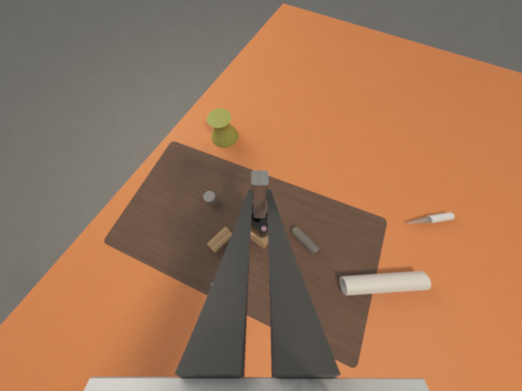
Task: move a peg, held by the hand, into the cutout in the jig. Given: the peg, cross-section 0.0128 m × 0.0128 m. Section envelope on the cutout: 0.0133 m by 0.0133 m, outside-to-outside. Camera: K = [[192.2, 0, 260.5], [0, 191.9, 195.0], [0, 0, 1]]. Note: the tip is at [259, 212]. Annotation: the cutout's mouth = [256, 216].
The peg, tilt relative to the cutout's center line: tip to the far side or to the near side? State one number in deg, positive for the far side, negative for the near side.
0
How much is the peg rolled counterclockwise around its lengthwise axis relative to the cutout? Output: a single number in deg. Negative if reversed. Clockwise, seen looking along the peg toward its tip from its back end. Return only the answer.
36
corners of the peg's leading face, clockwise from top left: [254, 207], [265, 207], [265, 218], [253, 217]
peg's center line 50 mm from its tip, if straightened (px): [259, 194]
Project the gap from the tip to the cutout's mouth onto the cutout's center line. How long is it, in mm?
Unclear at this size: probably 9 to 35 mm. A closer look would help.
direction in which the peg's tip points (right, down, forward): [-0.01, 0.40, 0.92]
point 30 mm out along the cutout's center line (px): [256, 208]
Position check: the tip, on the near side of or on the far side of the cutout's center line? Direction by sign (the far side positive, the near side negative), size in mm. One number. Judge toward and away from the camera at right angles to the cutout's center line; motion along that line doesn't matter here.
-2.5
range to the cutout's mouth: 24.1 cm
